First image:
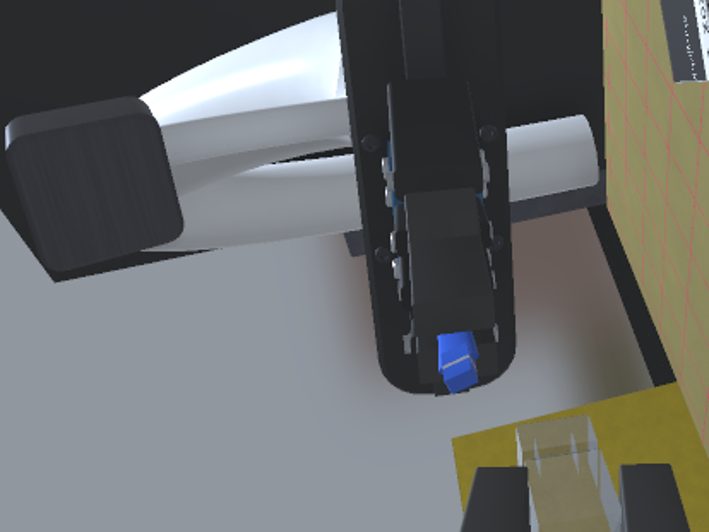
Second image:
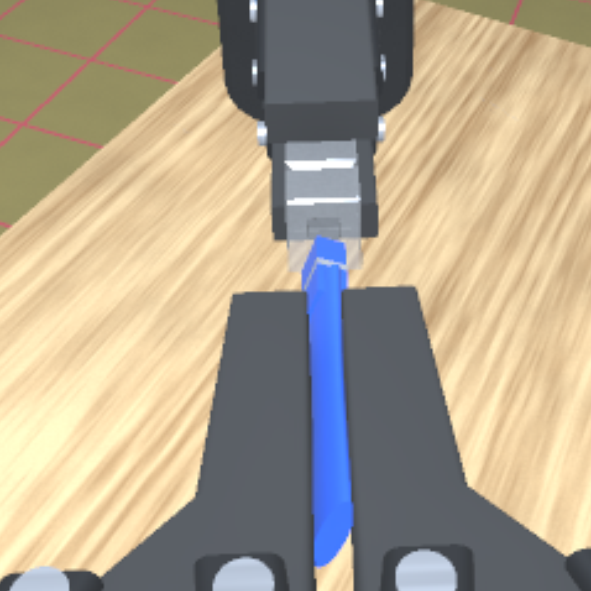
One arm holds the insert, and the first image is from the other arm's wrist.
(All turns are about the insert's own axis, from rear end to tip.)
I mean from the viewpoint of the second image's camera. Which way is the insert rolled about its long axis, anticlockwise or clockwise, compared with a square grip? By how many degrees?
clockwise, 21°
